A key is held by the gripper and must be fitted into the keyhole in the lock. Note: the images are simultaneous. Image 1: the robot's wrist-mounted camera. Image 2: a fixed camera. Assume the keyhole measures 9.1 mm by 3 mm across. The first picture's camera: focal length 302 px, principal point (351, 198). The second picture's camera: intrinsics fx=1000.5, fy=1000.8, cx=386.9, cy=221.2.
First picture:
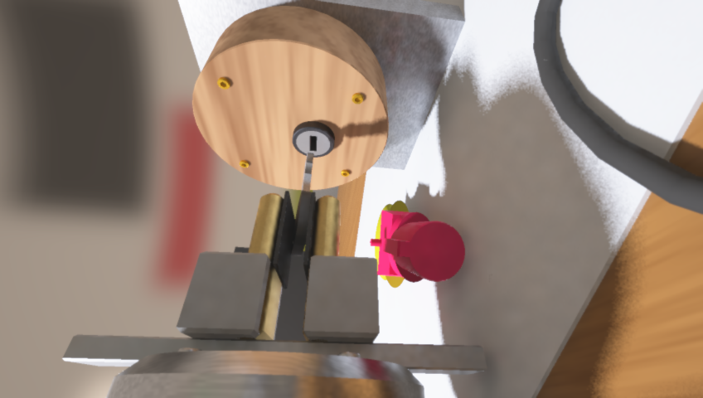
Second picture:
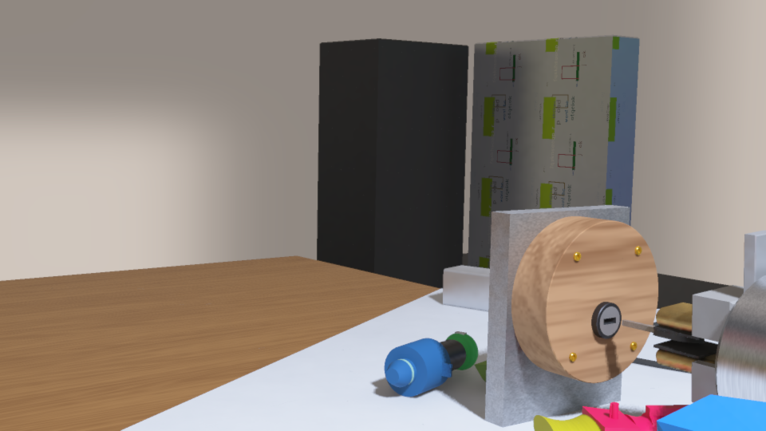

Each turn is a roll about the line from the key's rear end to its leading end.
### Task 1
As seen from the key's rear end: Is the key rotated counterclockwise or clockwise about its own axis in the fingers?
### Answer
Clockwise
